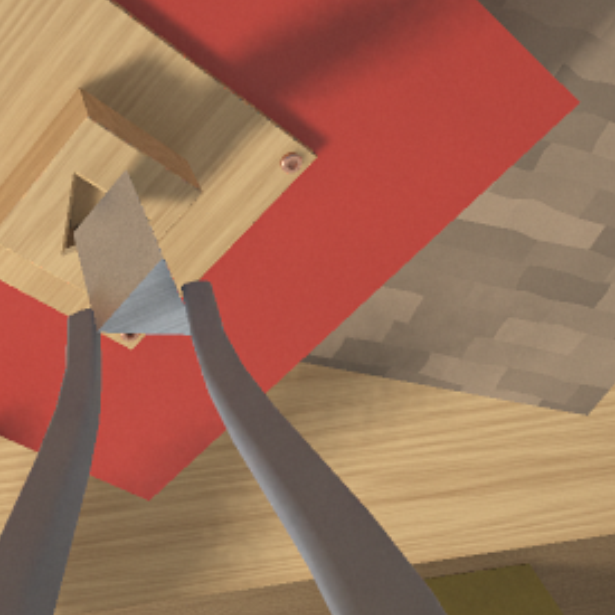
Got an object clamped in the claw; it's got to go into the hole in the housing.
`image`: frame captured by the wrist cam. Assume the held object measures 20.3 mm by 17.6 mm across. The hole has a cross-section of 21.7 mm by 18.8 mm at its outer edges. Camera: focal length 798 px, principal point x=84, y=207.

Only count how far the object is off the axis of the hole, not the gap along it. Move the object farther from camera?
Yes

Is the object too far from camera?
No

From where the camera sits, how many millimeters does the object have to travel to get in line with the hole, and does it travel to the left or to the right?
5.4 mm, to the left

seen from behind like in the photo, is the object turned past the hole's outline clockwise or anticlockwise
clockwise

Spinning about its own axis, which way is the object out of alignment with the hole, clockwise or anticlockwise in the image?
It's out clockwise.

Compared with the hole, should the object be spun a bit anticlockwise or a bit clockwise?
anticlockwise

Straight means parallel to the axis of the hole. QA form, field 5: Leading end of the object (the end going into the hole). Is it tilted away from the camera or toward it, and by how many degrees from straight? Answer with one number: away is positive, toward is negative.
3°

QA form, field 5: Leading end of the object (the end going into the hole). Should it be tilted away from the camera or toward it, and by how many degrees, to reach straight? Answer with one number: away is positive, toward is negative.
-3°

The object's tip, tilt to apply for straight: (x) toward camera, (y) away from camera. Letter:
x
